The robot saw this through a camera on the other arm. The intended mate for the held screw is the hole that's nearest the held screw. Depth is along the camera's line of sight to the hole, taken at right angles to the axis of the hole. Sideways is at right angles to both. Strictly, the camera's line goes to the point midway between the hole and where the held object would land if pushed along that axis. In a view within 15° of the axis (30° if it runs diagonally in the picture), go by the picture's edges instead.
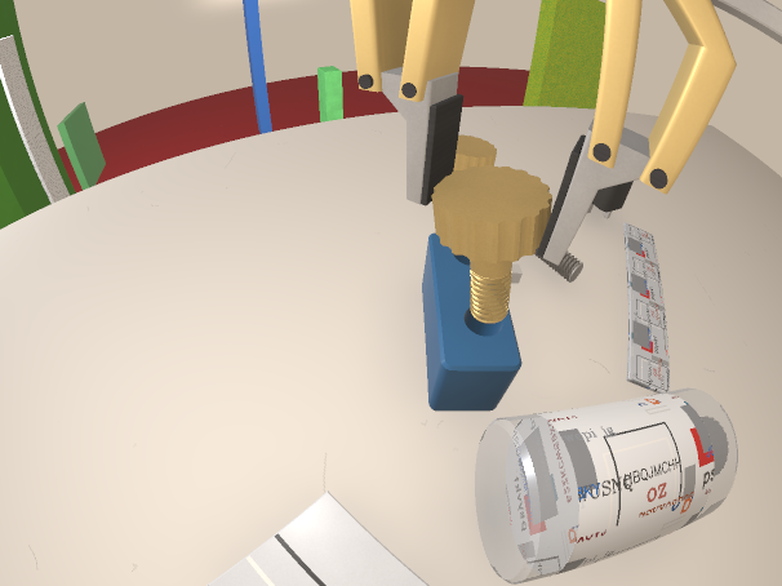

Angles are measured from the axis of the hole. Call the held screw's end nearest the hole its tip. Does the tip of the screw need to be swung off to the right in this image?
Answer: No.
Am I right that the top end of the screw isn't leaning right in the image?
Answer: Yes
